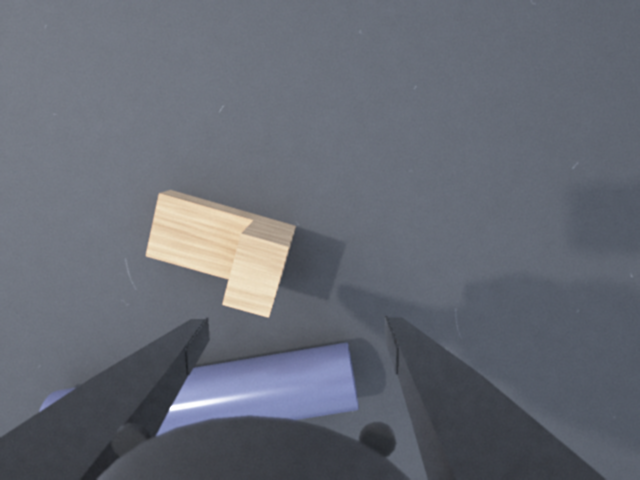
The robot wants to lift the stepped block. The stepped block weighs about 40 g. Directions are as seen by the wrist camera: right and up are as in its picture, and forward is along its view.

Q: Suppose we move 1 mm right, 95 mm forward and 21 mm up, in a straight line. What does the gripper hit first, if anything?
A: The stepped block

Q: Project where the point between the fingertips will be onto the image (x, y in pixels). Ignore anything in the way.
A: (307, 257)

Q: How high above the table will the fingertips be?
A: -1 mm

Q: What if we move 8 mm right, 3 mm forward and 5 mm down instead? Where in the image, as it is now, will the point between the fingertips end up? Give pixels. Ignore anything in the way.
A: (318, 340)

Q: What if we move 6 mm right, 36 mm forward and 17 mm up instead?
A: (314, 271)

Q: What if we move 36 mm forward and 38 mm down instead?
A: (300, 400)

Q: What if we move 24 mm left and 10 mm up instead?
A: (227, 300)
